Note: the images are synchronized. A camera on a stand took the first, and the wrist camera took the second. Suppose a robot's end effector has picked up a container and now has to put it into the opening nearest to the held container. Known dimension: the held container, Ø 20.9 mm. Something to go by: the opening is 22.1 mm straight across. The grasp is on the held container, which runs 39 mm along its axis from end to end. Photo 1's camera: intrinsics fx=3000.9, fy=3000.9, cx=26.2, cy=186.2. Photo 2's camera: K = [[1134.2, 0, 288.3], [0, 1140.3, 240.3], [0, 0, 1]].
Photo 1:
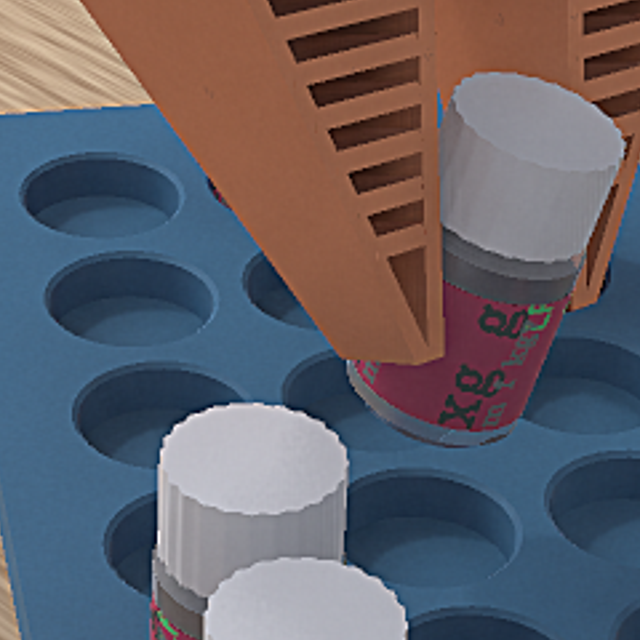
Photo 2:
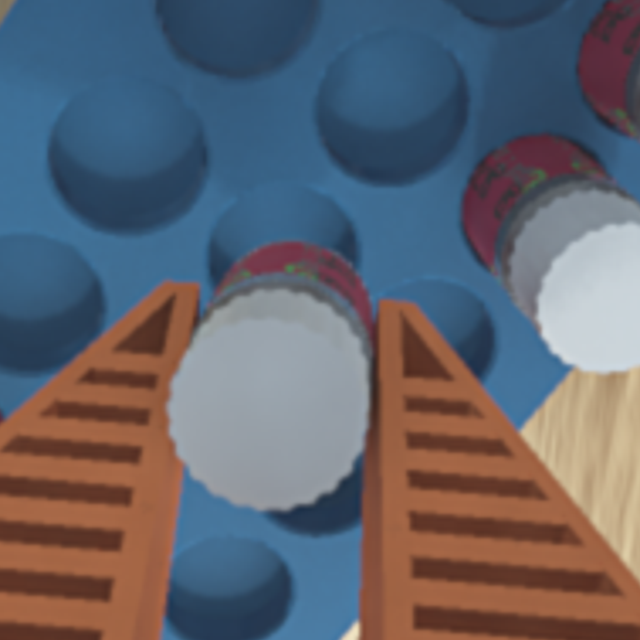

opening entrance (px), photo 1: (423, 526)
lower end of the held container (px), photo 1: (427, 401)
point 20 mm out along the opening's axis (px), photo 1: (434, 388)
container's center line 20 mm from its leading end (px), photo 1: (482, 263)
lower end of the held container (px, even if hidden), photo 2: (294, 314)
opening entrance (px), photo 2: (283, 257)
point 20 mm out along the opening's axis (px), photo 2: (297, 315)
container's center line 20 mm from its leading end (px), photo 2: (282, 358)
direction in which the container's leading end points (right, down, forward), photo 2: [0.07, -0.19, 0.98]
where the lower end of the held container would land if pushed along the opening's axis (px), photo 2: (281, 263)
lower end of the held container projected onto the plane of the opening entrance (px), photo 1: (418, 521)
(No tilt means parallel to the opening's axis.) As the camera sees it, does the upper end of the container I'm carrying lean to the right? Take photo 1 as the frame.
Yes
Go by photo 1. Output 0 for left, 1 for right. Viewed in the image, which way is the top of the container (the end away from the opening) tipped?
1
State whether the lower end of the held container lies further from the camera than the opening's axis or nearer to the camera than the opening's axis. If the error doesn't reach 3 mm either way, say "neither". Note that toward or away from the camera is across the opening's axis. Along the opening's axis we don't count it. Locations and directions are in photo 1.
neither
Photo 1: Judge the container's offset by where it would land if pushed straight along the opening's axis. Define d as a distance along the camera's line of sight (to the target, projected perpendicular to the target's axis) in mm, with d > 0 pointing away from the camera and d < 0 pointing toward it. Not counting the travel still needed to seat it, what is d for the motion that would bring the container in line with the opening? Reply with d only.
-1
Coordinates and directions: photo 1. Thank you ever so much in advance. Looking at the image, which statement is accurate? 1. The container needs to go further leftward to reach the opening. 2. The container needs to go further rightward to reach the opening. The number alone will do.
2
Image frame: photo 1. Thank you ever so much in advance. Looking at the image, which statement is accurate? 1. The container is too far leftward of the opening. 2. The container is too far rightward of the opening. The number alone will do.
1
